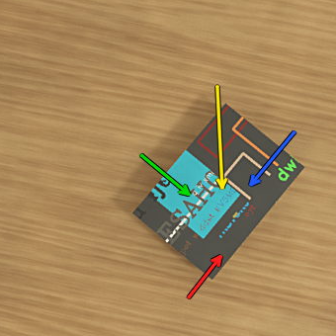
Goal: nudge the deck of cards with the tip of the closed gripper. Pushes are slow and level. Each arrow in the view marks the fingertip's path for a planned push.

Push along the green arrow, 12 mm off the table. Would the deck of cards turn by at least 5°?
Yes.
